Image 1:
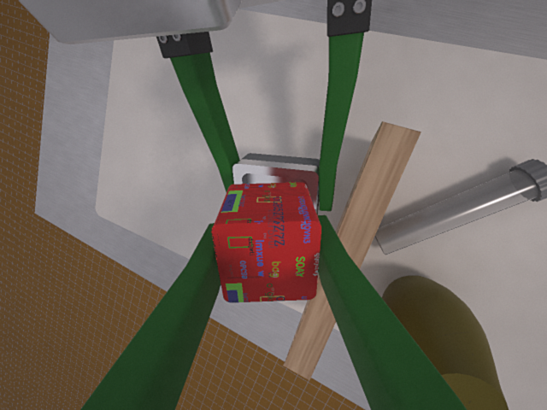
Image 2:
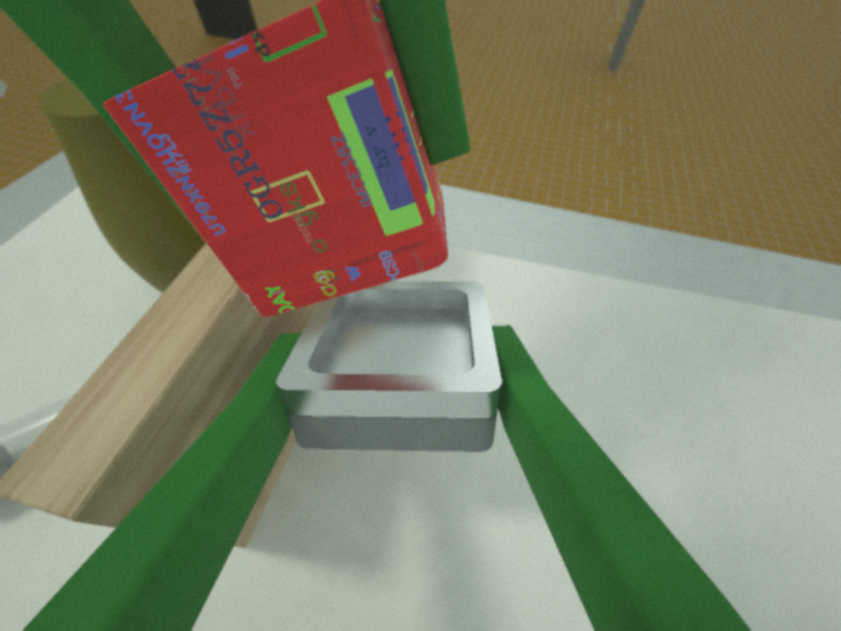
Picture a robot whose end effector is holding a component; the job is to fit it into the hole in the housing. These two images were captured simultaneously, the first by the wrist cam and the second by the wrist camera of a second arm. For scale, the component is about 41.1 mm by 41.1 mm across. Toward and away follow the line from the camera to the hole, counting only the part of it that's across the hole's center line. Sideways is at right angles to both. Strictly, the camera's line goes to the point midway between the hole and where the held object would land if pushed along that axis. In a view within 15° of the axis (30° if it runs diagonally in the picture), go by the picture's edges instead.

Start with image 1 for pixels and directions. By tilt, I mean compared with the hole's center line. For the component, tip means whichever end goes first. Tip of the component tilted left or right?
Left
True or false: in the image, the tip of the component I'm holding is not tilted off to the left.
False
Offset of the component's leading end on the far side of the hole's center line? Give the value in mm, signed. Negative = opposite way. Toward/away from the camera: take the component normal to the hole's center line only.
-11
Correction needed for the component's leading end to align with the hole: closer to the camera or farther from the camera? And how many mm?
farther, 11 mm
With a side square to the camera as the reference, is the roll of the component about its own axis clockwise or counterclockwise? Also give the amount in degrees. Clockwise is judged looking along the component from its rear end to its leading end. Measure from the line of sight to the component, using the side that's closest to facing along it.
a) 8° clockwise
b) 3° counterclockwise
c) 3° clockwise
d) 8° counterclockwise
b
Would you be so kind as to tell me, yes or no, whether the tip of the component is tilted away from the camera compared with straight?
Yes
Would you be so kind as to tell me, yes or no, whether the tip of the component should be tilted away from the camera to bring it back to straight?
No
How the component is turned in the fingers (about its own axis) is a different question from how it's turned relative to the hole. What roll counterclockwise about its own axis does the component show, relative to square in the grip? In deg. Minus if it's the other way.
-3
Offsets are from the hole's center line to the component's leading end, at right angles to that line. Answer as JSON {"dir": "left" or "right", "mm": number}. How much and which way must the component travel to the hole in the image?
{"dir": "left", "mm": 1}
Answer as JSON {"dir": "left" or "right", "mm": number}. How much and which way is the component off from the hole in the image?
{"dir": "right", "mm": 1}
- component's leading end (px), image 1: [269, 217]
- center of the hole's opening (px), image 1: [274, 206]
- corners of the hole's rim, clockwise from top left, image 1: [241, 172], [308, 179], [304, 237], [246, 227]
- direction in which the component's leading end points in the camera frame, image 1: [-0.03, -0.47, 0.88]
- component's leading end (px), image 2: [362, 247]
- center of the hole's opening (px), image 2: [397, 324]
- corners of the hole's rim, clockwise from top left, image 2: [342, 289], [467, 289], [476, 375], [302, 373]
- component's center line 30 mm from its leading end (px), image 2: [297, 109]
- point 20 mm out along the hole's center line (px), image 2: [393, 264]
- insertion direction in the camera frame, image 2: [0.02, 0.83, 0.56]
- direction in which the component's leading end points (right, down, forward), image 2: [0.31, 0.76, 0.57]
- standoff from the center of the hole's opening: 29 mm
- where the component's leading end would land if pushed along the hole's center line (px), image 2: [374, 344]
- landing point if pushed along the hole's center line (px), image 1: [282, 194]
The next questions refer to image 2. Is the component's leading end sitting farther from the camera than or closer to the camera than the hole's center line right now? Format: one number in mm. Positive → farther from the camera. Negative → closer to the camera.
-9
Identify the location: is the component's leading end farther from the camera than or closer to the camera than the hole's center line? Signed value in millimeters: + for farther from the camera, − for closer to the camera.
-9
